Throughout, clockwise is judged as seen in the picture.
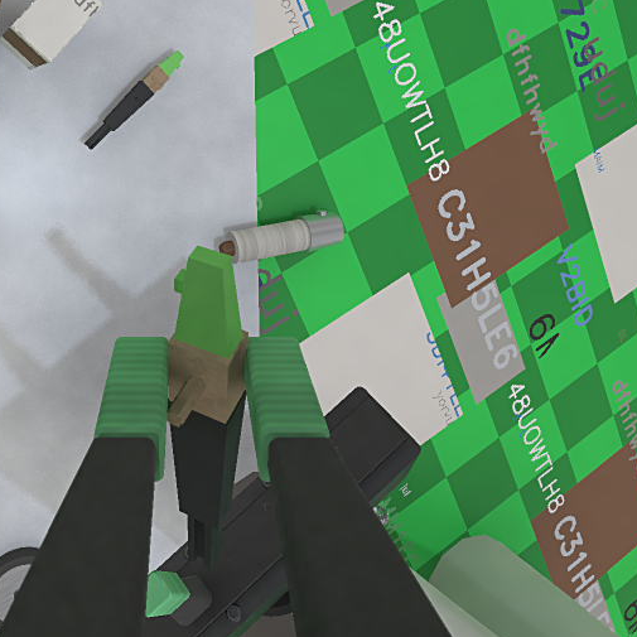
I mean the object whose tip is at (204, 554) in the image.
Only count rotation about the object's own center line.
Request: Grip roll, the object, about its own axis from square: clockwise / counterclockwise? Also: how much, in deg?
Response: 27 degrees clockwise
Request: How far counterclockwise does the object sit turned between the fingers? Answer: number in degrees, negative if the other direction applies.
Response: -27
